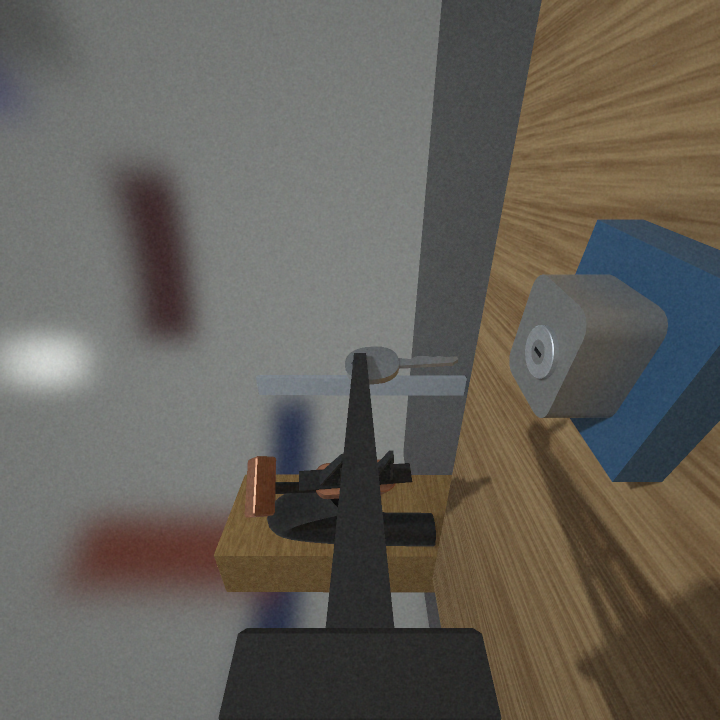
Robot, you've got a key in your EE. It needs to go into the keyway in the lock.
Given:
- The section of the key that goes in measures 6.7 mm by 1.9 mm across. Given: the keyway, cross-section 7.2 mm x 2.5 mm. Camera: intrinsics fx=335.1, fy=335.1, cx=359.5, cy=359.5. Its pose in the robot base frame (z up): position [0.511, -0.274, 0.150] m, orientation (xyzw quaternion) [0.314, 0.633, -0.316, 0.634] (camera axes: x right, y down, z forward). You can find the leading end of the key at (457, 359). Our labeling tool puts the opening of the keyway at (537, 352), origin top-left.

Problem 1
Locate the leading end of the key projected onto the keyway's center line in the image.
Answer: (452, 351)
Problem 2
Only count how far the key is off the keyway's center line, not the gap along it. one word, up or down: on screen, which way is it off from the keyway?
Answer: down
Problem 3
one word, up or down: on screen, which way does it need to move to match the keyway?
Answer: up
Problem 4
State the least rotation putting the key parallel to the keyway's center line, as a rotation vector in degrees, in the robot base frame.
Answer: [0, -4, 0]
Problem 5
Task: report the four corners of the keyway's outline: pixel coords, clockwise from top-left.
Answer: (535, 345), (541, 354), (540, 358), (534, 349)
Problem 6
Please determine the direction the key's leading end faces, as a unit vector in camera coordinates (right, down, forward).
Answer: [1.00, -0.06, -0.05]
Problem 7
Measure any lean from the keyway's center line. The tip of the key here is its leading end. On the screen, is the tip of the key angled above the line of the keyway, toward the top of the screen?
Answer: Yes
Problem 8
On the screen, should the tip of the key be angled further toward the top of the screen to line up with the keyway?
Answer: No
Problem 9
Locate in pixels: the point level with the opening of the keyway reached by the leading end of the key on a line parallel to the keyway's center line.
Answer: (546, 359)
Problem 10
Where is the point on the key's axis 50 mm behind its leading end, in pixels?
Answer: (353, 365)
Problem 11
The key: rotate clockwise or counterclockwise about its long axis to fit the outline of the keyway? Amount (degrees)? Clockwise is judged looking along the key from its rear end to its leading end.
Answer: Hard to tell from this view: probably between 28 degrees clockwise and 5 degrees counterclockwise. I'd look again from closer, or from another side.
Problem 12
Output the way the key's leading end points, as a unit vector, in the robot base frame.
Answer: [-0.07, 0.00, -1.00]
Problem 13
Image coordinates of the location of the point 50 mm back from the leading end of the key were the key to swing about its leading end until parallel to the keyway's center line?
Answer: (353, 359)
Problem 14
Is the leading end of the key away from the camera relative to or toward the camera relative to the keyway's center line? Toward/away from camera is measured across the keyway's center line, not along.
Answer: Toward
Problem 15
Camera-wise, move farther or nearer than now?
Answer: Farther
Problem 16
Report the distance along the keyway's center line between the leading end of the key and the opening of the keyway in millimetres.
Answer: 43 mm
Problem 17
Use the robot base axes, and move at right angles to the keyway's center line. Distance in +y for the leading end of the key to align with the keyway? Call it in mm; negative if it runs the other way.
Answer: -9
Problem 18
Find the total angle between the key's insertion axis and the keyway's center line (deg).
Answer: 4 degrees
